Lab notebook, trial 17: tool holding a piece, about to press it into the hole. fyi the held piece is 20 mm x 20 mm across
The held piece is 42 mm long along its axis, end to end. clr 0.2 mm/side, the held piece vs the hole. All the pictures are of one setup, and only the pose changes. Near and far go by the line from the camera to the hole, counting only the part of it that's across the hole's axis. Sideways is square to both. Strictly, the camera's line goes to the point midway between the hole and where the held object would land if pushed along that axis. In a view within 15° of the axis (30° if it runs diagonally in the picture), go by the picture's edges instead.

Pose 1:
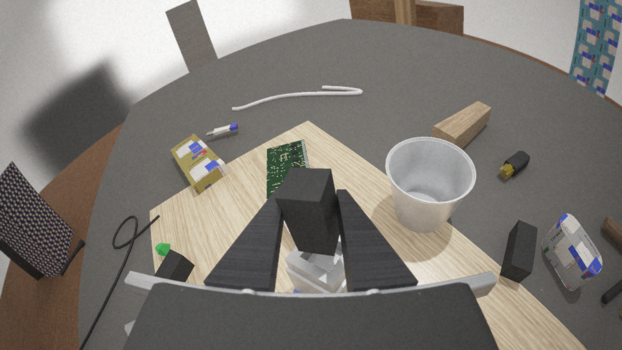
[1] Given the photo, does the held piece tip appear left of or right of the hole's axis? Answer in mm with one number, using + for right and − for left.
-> 0

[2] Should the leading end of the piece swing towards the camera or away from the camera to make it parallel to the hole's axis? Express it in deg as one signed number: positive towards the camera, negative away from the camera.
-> -1

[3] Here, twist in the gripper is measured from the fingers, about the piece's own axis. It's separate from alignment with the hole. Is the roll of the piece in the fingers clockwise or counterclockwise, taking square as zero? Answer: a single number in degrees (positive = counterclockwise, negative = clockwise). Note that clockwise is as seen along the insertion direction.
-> -16

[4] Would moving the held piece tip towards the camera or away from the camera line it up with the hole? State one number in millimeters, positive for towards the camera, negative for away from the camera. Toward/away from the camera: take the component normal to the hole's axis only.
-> 2

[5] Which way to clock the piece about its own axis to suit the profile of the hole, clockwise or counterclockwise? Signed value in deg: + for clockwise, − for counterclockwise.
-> 19

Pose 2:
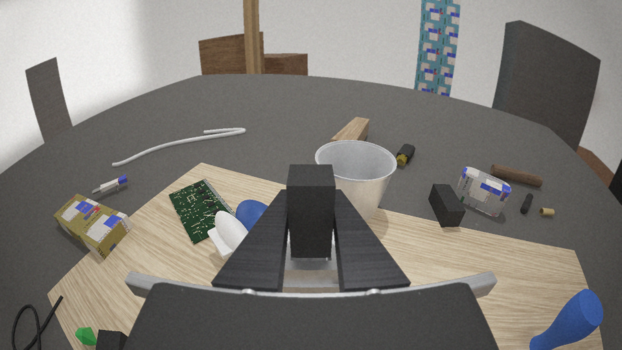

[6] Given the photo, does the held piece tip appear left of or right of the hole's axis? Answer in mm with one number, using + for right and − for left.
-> 0

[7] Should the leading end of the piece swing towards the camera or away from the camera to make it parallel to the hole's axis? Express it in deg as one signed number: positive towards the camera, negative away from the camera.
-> 0

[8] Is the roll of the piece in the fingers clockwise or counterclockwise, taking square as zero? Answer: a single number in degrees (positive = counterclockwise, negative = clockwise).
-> 0

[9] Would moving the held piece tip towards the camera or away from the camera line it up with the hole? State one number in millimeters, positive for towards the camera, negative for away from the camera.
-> 0

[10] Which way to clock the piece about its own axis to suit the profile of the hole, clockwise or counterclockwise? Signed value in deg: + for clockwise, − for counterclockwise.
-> 0

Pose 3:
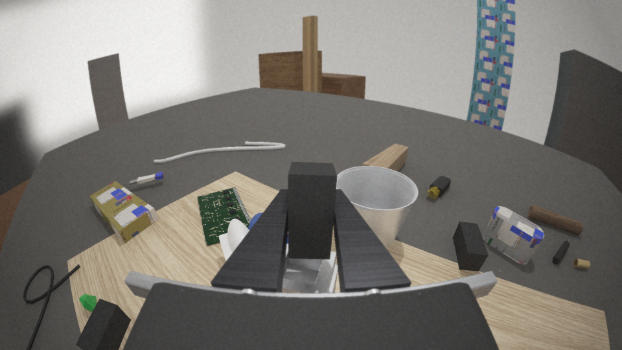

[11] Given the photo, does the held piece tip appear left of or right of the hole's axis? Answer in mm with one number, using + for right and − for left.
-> 5

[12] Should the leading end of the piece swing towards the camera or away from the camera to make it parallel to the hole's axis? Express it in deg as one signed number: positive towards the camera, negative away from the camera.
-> -6

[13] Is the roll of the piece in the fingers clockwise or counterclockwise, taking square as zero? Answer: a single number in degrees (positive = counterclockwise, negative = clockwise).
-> 0

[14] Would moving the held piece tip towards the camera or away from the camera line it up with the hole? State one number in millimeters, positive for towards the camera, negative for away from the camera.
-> 3

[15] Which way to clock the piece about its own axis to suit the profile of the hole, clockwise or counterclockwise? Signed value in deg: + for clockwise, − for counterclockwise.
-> 14

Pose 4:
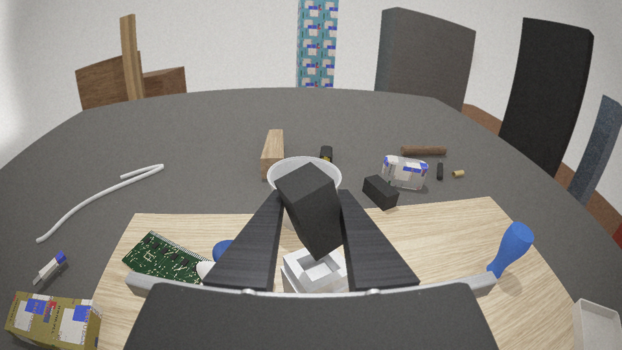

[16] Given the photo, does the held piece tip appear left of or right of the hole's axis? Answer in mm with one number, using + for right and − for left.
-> 2

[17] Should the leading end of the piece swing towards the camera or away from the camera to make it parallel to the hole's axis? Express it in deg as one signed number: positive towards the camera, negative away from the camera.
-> 9

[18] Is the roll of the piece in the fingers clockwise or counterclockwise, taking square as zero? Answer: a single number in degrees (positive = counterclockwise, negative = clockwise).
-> 30

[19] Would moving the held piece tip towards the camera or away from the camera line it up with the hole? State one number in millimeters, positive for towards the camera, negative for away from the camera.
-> -4

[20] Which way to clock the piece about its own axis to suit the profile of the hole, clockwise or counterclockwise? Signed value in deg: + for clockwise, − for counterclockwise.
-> -1

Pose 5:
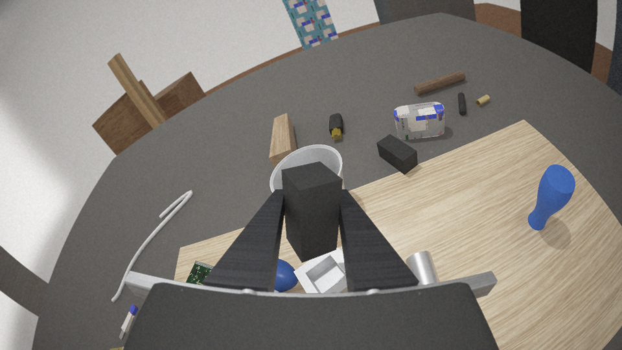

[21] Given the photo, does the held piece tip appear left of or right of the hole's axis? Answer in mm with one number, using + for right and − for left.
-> 5

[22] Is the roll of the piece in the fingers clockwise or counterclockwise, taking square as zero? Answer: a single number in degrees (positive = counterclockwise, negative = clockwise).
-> 27

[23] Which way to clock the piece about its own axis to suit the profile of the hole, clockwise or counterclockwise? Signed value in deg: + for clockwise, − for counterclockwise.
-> 0
